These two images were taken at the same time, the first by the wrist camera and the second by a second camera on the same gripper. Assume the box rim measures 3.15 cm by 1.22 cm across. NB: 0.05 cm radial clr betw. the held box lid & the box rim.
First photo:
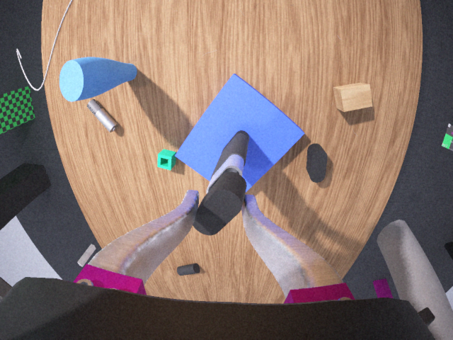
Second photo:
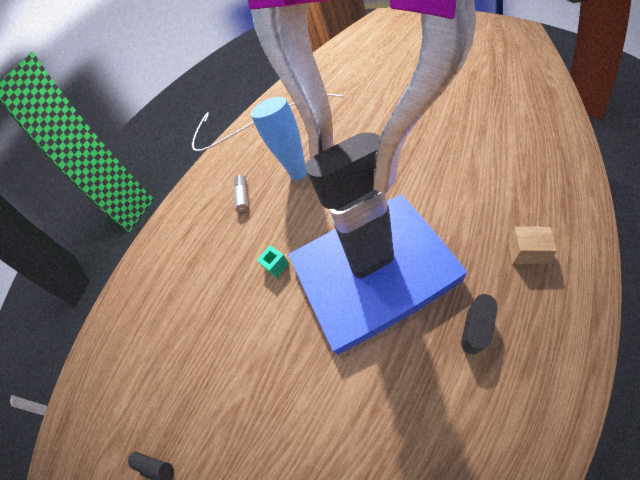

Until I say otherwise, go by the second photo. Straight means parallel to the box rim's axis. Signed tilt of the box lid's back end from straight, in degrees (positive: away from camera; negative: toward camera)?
+3.7°
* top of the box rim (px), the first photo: (223, 183)
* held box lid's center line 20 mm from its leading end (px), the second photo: (344, 153)
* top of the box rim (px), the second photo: (356, 195)
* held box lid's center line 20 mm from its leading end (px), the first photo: (215, 214)

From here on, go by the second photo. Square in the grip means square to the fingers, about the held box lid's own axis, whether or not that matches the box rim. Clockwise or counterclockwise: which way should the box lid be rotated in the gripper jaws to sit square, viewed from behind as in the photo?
Counterclockwise

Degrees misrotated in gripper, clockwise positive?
+30.2°
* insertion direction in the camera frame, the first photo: [0.15, -0.47, 0.87]
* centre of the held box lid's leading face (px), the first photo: (223, 194)
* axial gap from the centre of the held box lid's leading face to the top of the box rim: 9.2 mm
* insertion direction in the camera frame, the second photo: [0.27, 0.53, 0.80]

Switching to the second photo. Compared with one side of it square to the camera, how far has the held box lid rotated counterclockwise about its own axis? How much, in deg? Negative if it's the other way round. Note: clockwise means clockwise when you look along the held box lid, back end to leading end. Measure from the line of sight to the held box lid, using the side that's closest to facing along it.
18.9
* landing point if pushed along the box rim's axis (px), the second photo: (357, 199)
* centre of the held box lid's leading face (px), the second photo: (354, 186)

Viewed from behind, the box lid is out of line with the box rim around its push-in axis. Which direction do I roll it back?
Clockwise

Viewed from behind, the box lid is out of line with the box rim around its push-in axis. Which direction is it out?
Counterclockwise
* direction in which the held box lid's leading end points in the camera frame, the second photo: [0.29, 0.58, 0.76]

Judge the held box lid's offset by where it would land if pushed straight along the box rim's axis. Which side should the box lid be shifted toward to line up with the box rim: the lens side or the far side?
the far side
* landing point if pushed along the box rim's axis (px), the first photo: (225, 186)
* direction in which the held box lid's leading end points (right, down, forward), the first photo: [0.21, -0.43, 0.88]
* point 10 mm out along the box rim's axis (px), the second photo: (353, 181)

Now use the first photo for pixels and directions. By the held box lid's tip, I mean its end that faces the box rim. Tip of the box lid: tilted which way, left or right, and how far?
3.6° to the right

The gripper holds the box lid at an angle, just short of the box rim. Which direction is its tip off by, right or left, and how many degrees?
Right, 3.6 degrees
